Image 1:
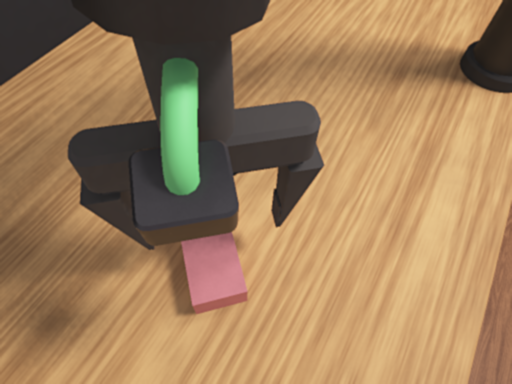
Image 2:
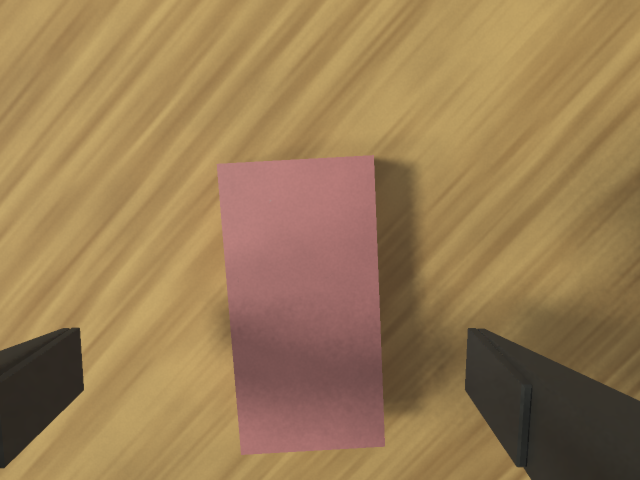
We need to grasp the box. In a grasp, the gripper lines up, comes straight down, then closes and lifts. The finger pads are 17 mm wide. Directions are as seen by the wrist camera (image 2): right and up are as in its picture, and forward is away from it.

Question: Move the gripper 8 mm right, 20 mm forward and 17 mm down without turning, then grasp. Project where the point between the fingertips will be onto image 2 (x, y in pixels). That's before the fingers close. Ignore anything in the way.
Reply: (308, 398)

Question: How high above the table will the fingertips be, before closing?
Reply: 30 mm

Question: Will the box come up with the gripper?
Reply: No.
